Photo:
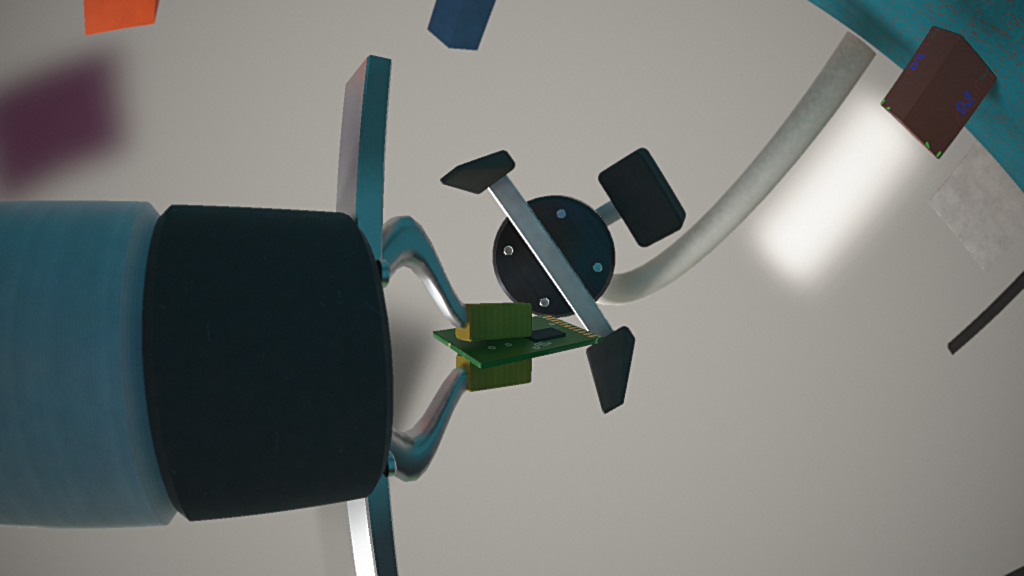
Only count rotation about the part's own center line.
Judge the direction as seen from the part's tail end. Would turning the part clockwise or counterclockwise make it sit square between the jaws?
counterclockwise
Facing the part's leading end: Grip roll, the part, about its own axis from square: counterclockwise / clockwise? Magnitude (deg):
13 degrees counterclockwise
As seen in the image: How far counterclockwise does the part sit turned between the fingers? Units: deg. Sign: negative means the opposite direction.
-13
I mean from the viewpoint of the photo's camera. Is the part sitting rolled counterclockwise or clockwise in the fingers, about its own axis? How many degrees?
13 degrees clockwise
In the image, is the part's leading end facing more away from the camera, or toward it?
away
